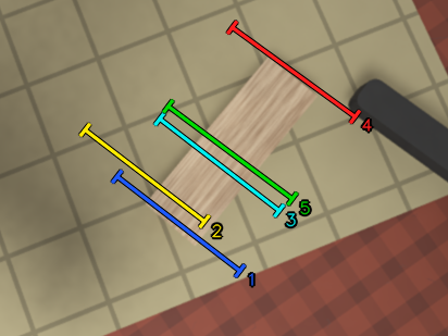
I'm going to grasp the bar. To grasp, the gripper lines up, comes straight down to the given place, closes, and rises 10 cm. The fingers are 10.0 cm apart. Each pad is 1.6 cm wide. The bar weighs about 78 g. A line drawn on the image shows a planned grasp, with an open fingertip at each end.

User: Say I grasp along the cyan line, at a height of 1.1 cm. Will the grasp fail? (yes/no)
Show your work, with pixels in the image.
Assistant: Open fingertips: (159, 118) and (279, 210)
Way in: clear.
The fingers overlap it by 1.5 cm from their tips.
Width at the pads: 4.0 cm
Once gripped, the pads press on it head-on.
Weight: about 78 g
Center of mass: (229, 151), 1.1 cm horizontally from the middle of where it's gripped
The pads can hold that.
Answer: no
